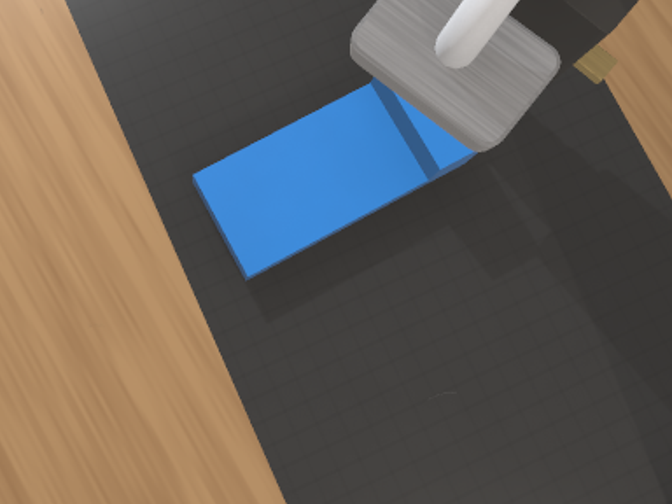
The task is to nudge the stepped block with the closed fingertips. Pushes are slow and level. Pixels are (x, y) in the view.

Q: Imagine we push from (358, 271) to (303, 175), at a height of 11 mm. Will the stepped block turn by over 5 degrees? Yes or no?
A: Yes
